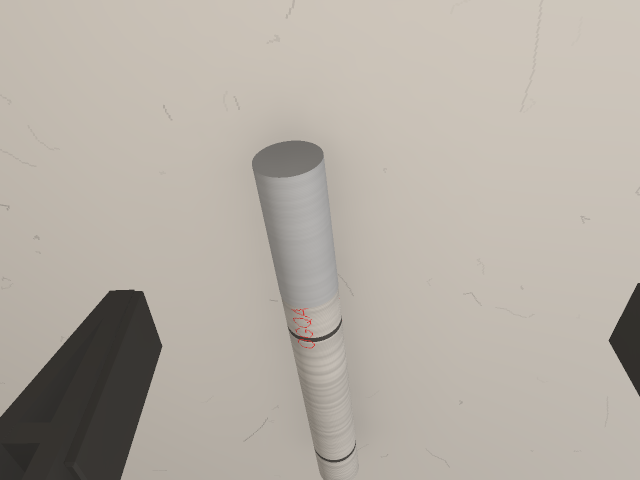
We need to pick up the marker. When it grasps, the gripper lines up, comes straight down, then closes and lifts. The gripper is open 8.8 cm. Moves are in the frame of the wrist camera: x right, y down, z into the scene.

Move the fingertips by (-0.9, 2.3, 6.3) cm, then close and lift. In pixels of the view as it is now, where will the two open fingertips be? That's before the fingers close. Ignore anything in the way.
(192, 359) and (473, 355)

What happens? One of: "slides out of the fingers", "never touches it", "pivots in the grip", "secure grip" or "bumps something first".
secure grip

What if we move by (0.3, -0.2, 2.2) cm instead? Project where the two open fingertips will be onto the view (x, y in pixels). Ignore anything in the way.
(198, 297) and (578, 291)

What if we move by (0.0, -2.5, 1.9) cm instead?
(181, 194) and (570, 186)

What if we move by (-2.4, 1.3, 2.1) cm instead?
(78, 360) and (459, 356)

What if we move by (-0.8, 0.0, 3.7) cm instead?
(169, 296) and (504, 291)

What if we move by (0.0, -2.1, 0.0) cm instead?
(152, 206) and (619, 197)
